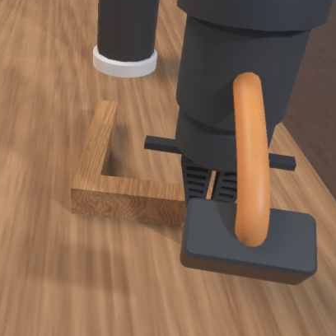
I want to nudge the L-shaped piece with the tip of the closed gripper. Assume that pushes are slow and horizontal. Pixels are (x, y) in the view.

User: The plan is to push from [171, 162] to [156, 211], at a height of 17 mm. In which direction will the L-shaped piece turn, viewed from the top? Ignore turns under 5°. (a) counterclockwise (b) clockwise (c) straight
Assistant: b
